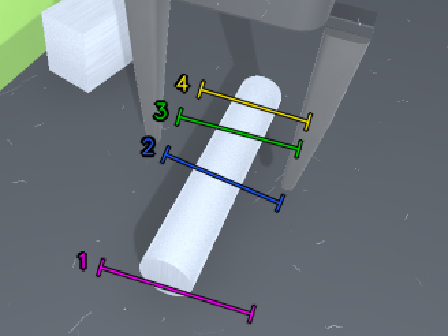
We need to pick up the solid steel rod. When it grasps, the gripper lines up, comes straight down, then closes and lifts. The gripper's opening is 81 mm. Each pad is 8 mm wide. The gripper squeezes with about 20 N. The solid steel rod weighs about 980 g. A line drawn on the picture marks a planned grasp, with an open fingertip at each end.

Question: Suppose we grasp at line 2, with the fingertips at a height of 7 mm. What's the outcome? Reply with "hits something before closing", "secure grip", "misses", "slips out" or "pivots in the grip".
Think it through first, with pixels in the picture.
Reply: Open fingertips: [165, 154] and [280, 203]
Way in: clear.
The fingers overlap it by 24 mm from their tips.
Width at the pads: 30 mm
Once gripped, the pads press on it head-on.
Weight: about 980 g
Center of mass: [220, 171], 2 mm horizontally from the middle of where it's gripped
The pads can hold that.
Answer: secure grip
